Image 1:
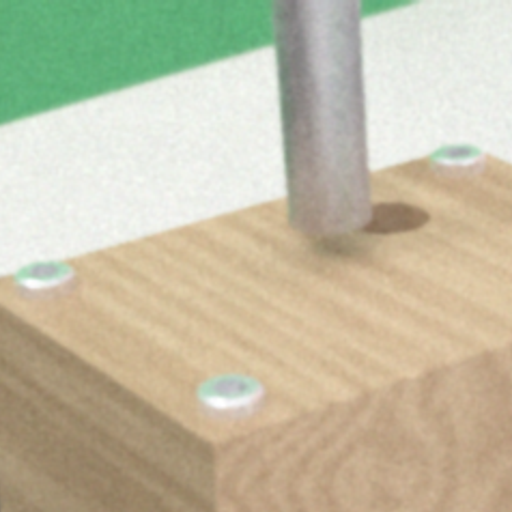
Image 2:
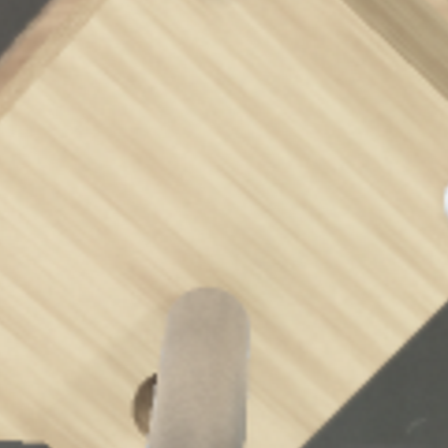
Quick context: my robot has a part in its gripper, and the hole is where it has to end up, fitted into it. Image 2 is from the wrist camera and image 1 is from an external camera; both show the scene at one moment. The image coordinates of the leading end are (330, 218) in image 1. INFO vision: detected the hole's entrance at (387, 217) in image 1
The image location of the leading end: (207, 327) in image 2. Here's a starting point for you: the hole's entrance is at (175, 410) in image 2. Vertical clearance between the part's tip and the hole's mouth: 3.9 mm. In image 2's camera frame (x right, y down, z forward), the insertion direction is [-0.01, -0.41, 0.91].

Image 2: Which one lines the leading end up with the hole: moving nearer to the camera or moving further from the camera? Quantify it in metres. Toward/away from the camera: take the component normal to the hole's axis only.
0.0111 m further
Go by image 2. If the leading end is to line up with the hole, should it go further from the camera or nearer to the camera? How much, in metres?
0.0111 m further
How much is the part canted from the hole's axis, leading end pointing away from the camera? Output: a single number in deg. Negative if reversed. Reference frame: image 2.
1
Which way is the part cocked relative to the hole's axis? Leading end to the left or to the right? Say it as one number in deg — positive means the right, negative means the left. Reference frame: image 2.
-2
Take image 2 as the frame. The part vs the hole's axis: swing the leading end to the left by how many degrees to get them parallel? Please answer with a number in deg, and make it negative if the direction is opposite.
-2
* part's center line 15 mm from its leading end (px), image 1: (320, 77)
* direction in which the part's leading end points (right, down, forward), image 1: [0.06, 0.84, 0.53]
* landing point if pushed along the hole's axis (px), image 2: (210, 316)
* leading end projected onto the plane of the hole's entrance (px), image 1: (331, 253)
